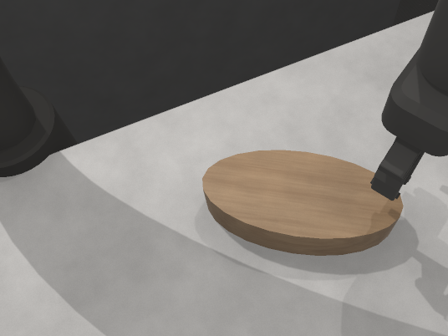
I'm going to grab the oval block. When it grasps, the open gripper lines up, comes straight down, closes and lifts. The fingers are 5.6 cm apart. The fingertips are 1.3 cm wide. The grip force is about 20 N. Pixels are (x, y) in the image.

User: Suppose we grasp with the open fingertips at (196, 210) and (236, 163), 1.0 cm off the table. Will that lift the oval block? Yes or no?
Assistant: No
